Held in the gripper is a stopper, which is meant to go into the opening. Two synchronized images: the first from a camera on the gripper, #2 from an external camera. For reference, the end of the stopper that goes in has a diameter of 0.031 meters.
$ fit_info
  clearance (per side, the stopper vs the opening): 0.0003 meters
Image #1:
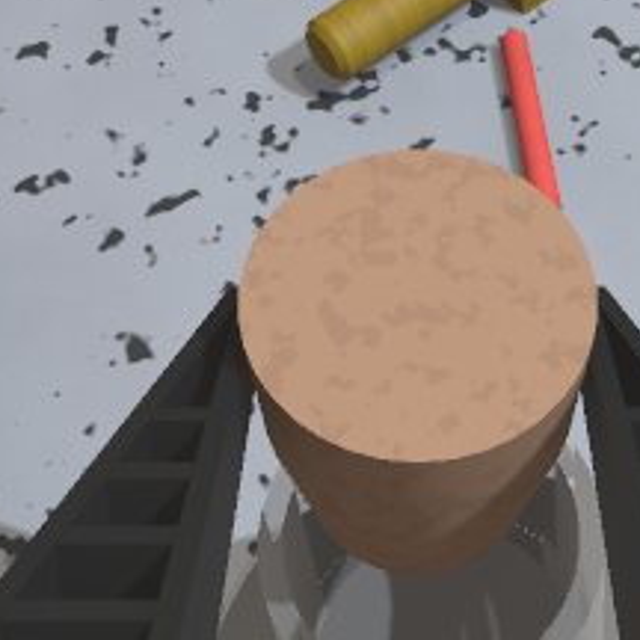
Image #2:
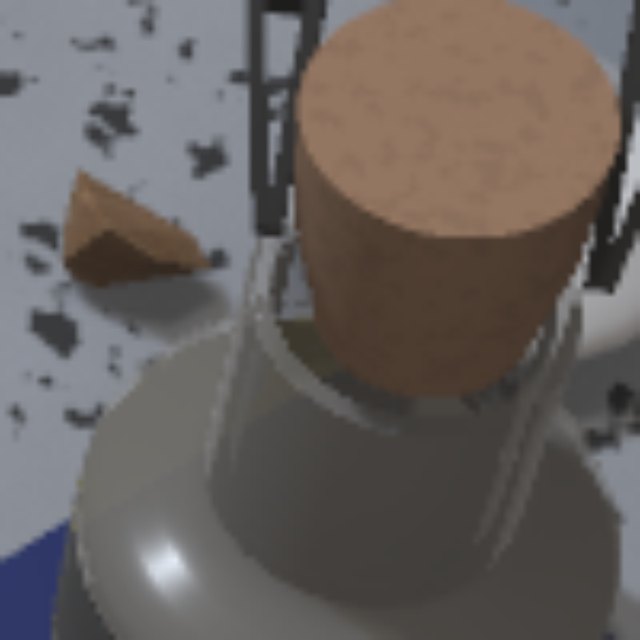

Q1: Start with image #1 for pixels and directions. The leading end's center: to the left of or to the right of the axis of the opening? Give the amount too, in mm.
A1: Left, 0.3 mm
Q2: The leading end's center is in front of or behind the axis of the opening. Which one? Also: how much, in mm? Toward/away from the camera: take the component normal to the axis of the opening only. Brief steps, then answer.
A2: Image #1: leading end at [417, 462], opening at [430, 531]
Image #2: leading end at [424, 309], opening at [414, 300]
Let g be the gap along the axis, d the offset away from image #1's camera, and s the offset to the right in image #1
s ≈ -0.3 mm
In image #1 it looks 7.0 mm out along the axis: 0.42 g + 0.91 d = 7.0
In image #2 it looks -0.7 mm out along the axis: 0.62 g - 0.77 d - 0.16 s = -0.7
Solving: g = 5.3 mm, d = 5.2 mm
=> Behind, 5.2 mm
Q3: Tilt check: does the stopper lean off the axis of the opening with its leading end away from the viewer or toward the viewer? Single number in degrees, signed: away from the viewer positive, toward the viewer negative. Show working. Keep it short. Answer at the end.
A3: Leading end at [417, 462]
30 mm back along its center line: [417, 308]
If it were straight, that would be at [395, 307]
The difference has a component of 4.5 px toward the viewer
At about 9.33 px/mm, that's 4.5 / 9.33 = 0.5 mm
Its top leans asin(0.5 / 30) = 1° that way, so its leading end points away from the viewer
=> 1
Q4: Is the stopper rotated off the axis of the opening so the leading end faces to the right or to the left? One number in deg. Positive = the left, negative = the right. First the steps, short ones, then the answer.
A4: Leading end at [417, 462]
30 mm back along its center line: [417, 308]
If it were straight, that would be at [395, 307]
The difference has a component of 22.0 px to the right
At about 10.78 px/mm, that's 22.0 / 10.78 = 2.0 mm
Its top leans asin(2.0 / 30) = 4° that way, so its leading end points to the left
=> 4
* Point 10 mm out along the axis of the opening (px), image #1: [424, 487]
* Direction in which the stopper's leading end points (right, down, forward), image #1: [0.00, 0.72, 0.70]
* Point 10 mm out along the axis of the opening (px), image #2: [430, 245]
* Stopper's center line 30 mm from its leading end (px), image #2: [455, 130]
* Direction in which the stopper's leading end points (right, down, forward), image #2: [0.04, 0.57, 0.82]
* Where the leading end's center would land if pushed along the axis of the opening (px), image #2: [415, 338]
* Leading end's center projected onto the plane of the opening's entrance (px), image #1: [421, 485]
